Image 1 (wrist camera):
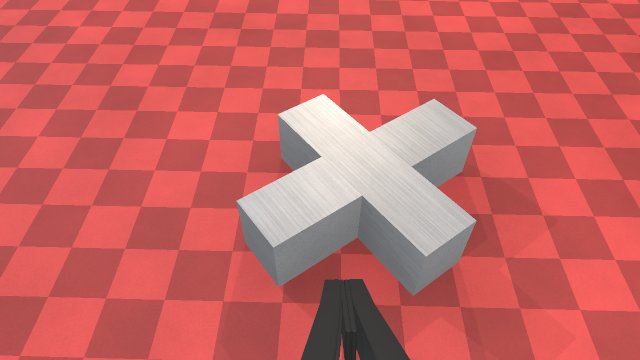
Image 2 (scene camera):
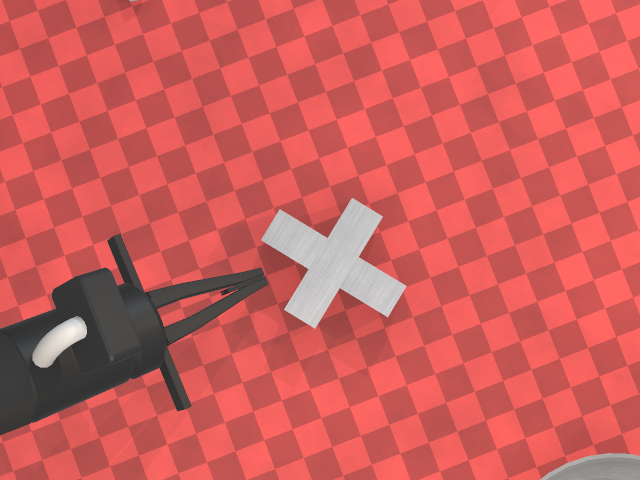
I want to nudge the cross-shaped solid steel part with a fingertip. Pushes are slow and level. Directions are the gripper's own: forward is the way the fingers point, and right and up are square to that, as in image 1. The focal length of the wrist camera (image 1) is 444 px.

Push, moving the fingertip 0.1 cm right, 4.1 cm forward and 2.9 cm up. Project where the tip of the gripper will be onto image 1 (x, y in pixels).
(340, 192)

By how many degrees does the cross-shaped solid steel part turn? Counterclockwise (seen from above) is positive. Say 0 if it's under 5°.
-16

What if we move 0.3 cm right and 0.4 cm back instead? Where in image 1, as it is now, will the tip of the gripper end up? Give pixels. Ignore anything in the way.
(353, 299)
